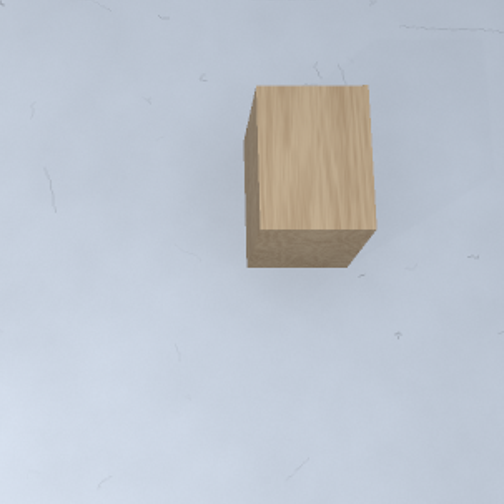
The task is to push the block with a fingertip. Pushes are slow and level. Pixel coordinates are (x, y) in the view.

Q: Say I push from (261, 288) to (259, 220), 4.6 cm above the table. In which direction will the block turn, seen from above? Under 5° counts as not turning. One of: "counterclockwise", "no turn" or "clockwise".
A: clockwise

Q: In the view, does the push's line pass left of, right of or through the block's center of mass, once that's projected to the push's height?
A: Left of it

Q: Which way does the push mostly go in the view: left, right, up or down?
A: up
